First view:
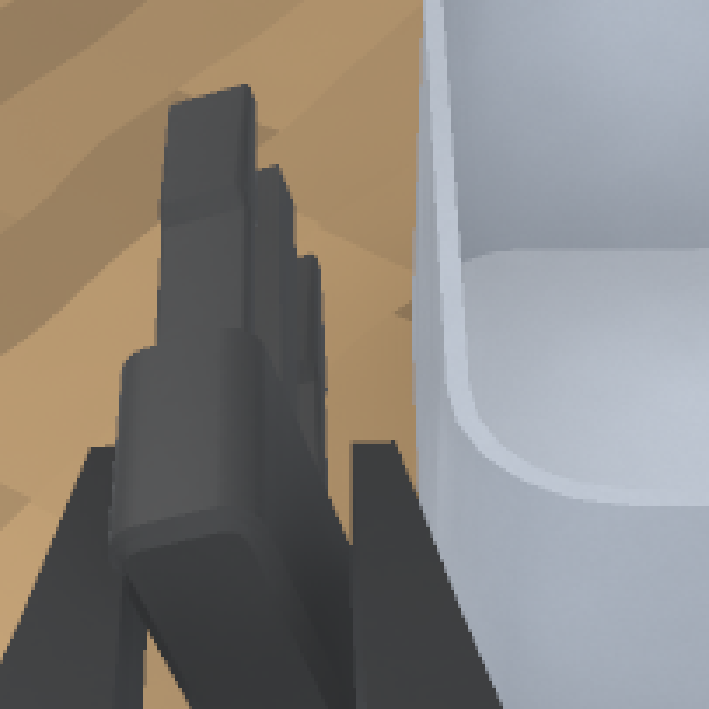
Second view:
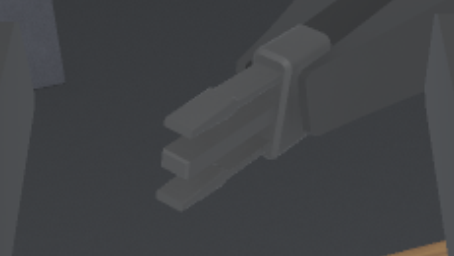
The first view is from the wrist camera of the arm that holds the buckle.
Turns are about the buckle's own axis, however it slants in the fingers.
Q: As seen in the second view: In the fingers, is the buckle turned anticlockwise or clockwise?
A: Clockwise
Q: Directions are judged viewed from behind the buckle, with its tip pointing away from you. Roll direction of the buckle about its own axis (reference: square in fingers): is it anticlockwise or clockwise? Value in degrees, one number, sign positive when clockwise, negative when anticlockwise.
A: -17
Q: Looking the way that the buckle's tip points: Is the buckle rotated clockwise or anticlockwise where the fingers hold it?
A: Anticlockwise
